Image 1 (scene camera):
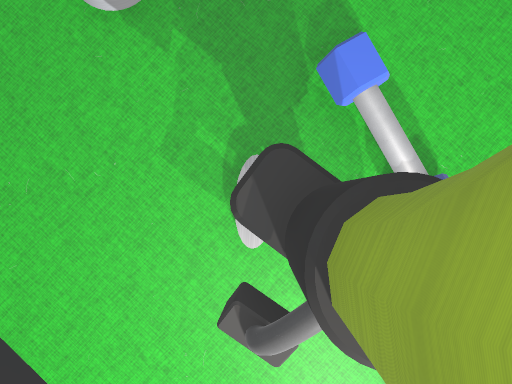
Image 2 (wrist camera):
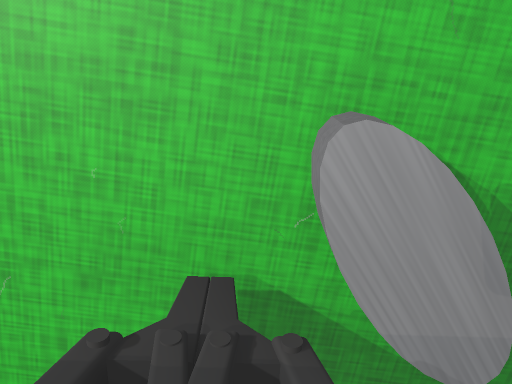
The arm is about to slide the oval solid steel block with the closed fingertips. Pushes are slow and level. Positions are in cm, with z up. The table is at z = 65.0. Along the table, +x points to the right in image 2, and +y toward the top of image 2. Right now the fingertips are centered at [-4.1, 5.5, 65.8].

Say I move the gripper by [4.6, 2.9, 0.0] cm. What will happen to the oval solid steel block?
It slides, and turns clockwise by about 35° (seen from above).
